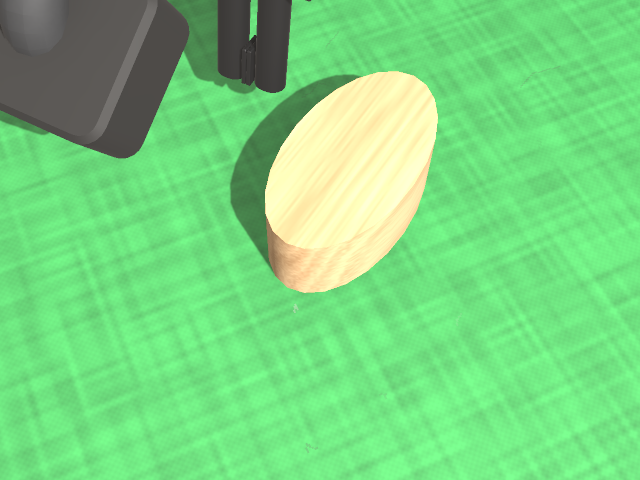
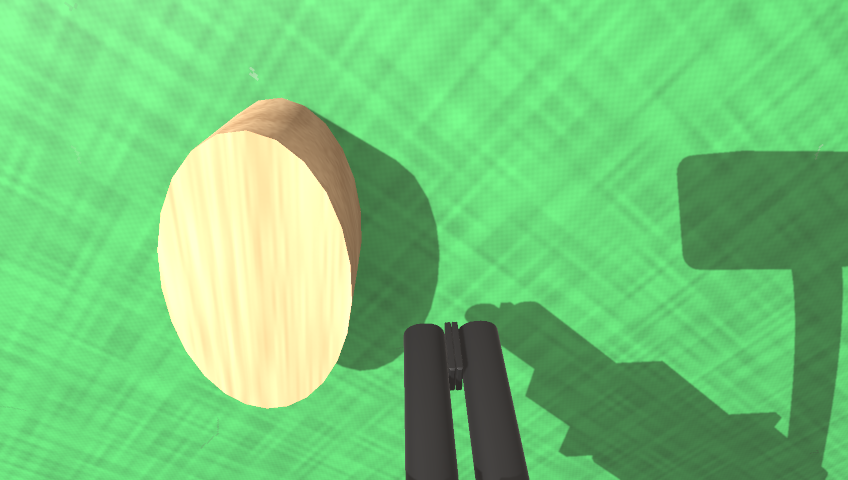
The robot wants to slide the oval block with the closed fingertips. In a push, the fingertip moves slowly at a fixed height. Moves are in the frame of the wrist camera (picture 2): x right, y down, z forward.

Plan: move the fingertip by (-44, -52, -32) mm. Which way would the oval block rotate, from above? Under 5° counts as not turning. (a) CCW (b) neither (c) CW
a

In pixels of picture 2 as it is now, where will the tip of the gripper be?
(274, 142)

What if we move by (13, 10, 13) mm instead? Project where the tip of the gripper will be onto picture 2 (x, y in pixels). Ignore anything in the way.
(487, 352)

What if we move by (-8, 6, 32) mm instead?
(423, 331)
